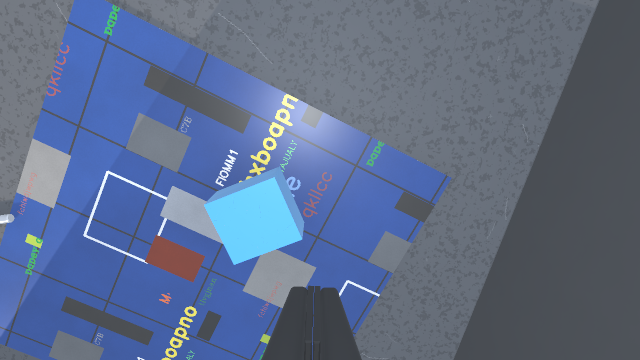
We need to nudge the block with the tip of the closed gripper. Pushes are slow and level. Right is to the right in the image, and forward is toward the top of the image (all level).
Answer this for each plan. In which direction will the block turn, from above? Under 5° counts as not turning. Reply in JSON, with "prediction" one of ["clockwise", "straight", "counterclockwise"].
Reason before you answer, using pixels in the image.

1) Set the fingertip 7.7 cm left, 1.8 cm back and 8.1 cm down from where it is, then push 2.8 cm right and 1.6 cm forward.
Center of mass: [257, 214]
Path: [194, 252] to [237, 228]
The line of the push goes through the center of mass.
That leaves almost no lever to turn it.
Answer: {"prediction": "straight"}
